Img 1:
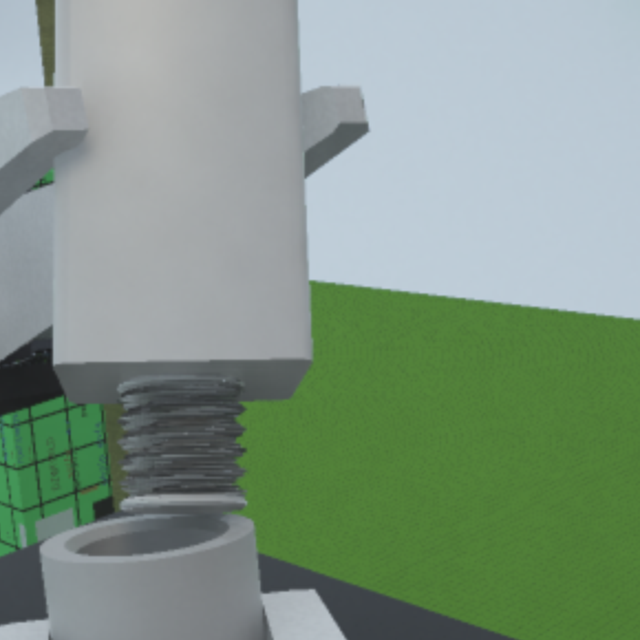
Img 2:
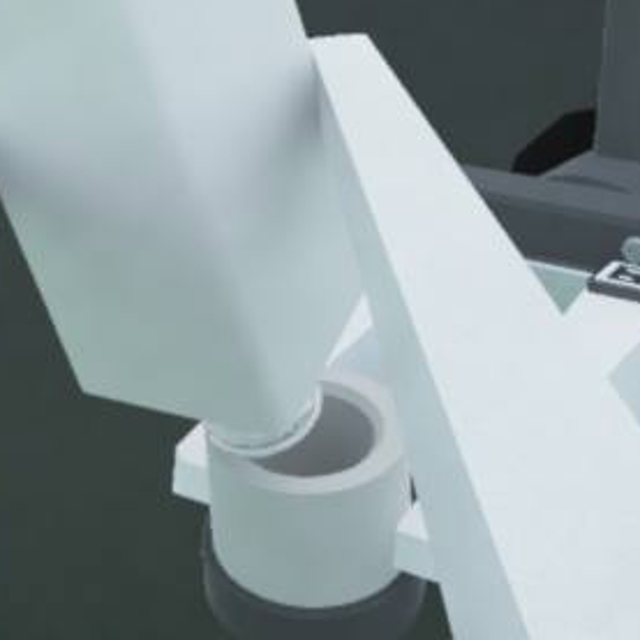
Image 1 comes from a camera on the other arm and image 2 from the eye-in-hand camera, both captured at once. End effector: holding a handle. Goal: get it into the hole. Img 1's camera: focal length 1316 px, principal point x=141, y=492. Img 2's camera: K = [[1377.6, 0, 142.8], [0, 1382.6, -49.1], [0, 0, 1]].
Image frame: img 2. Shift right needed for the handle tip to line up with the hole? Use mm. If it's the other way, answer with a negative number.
5

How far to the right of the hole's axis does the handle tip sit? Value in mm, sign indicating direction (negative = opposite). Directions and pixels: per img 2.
-5

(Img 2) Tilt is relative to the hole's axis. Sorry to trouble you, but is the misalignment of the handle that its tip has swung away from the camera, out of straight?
Yes

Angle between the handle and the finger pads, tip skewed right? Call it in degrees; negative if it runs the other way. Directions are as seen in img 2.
12

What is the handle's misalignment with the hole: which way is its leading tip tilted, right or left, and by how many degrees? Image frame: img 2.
Right, 12 degrees

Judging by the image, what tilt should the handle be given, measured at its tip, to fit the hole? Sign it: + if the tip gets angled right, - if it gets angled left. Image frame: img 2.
-12°
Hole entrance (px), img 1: x=146, y=535
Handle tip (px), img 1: x=183, y=509
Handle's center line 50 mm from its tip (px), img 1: x=176, y=109
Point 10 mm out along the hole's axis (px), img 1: x=137, y=453
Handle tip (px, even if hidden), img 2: x=263, y=410
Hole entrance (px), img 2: x=305, y=425
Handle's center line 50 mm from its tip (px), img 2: x=146, y=96
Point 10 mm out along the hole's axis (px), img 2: x=302, y=357
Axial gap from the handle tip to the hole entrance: 2 mm
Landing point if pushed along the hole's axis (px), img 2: x=264, y=424
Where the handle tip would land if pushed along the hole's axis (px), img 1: x=185, y=527

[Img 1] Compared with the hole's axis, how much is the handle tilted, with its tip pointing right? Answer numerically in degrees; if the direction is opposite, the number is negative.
-6

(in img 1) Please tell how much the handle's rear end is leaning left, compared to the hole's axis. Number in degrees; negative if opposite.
-6
